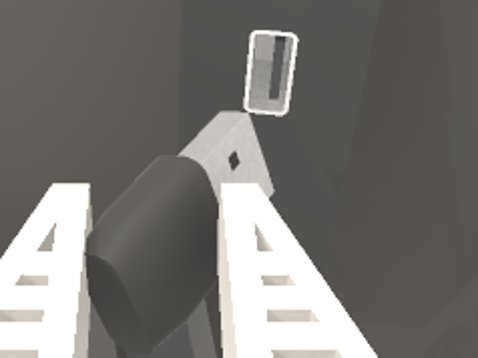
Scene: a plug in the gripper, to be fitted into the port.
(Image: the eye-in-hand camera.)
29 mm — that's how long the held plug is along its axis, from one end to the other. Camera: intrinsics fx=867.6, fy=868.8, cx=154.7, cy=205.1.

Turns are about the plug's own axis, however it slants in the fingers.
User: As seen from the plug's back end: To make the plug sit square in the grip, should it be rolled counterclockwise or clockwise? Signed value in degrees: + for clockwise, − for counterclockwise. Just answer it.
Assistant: 23.7

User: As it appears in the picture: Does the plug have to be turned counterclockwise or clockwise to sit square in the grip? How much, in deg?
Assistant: Clockwise, 23.7 degrees

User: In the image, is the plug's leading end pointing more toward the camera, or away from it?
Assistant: Away

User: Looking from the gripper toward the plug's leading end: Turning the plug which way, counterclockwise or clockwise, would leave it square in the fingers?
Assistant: Clockwise

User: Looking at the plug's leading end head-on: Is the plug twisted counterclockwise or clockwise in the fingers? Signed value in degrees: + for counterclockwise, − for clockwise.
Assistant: -23.7
